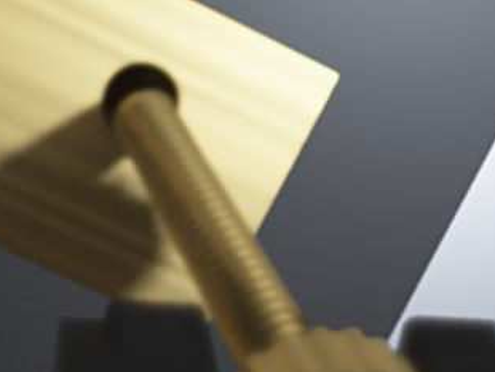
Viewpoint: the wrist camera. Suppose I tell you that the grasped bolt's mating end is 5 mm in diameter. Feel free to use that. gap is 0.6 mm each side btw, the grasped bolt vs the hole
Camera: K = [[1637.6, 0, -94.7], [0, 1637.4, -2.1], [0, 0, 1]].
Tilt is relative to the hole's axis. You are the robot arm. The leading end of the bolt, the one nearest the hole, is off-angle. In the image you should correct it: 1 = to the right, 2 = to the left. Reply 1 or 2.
1

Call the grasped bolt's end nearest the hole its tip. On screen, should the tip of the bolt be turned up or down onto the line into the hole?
down

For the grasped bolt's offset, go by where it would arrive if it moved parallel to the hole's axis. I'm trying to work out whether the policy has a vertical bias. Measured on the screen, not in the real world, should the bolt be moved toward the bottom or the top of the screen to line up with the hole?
Top

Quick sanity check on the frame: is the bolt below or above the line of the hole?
Below

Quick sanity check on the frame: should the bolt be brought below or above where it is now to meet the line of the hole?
Above
